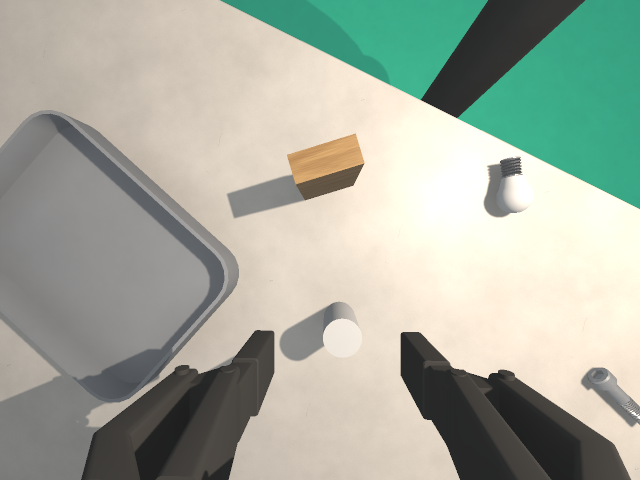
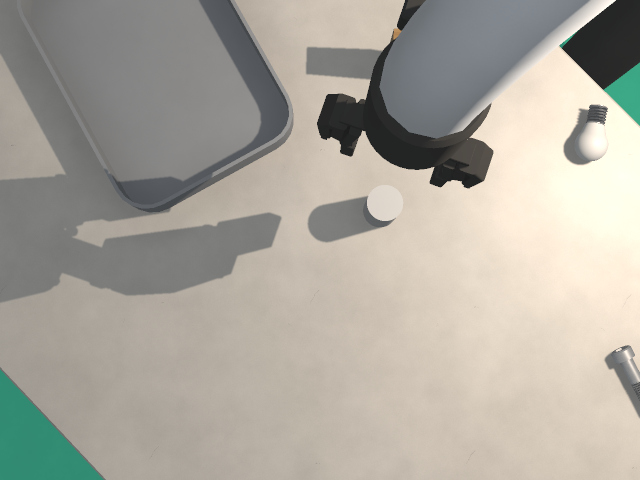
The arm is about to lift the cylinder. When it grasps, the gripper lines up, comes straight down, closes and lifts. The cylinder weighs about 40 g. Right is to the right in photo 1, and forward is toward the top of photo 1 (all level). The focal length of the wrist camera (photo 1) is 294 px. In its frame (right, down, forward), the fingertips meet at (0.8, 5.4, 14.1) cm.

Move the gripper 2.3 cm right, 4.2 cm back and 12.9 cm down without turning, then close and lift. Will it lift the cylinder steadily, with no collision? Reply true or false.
false

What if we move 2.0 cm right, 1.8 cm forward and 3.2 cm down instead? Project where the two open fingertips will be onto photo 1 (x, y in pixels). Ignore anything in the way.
(318, 301) and (421, 302)

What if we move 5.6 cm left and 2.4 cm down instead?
(184, 334) and (289, 336)

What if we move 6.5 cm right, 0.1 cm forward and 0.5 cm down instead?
(408, 348) and (532, 349)
